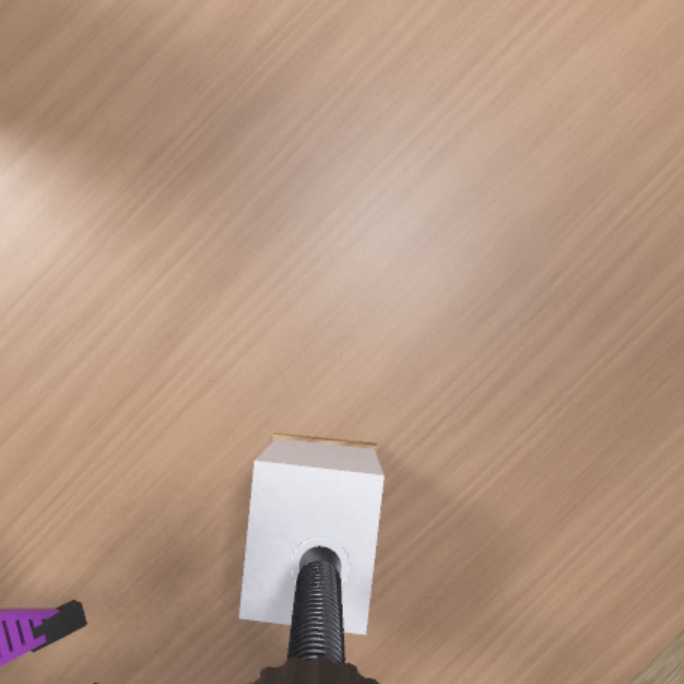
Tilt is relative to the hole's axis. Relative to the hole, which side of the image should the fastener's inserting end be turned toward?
Right

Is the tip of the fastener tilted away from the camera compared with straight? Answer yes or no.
no

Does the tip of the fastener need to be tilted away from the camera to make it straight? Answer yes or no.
yes

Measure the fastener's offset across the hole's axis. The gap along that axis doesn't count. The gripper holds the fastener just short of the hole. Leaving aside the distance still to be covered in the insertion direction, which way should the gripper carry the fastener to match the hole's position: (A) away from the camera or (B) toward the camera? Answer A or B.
A

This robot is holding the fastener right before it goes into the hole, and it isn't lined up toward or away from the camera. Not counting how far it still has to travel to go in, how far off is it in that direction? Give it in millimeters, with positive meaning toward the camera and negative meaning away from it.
+3 mm
